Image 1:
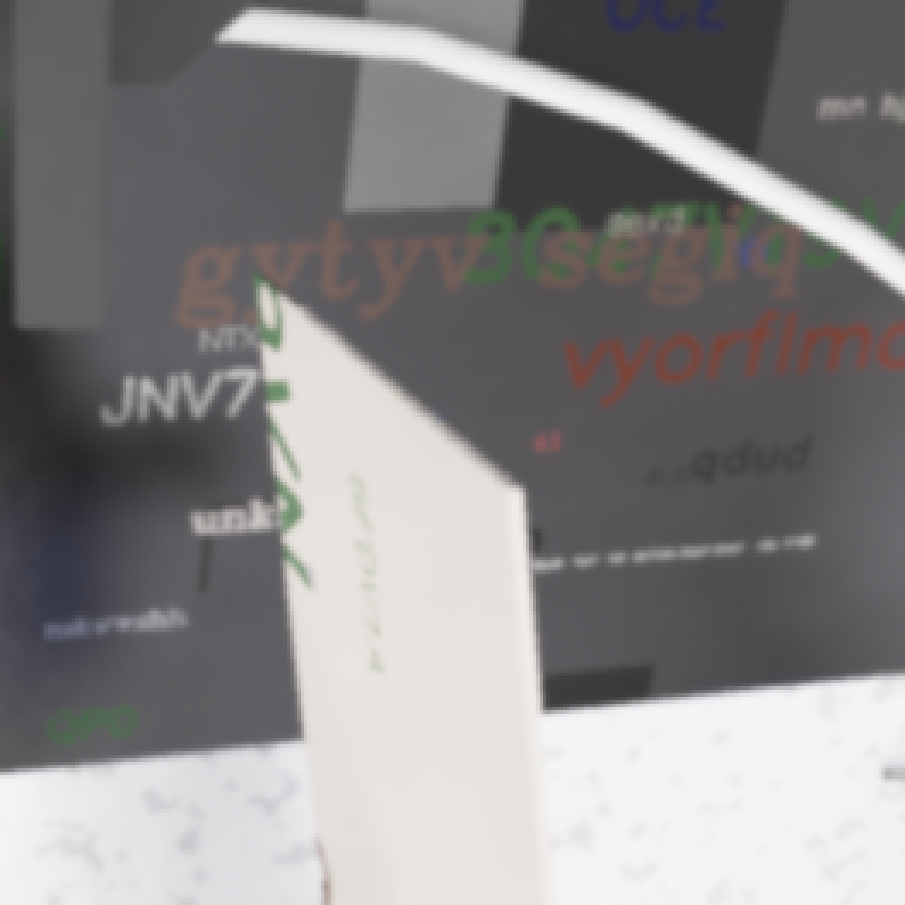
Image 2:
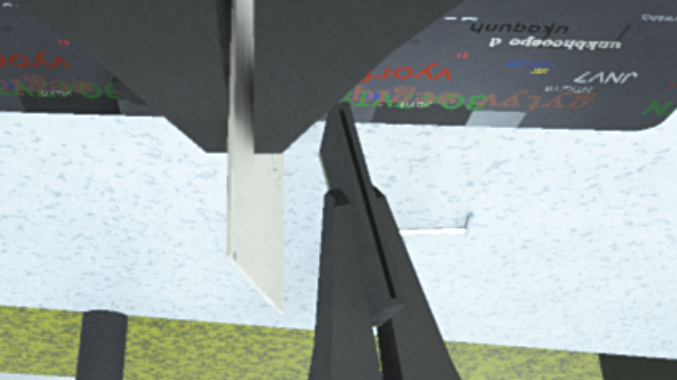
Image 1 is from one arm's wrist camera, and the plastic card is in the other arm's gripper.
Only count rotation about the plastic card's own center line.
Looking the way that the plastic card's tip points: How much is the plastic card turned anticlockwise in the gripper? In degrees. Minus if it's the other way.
0

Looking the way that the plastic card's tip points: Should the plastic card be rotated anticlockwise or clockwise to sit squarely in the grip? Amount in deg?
0°
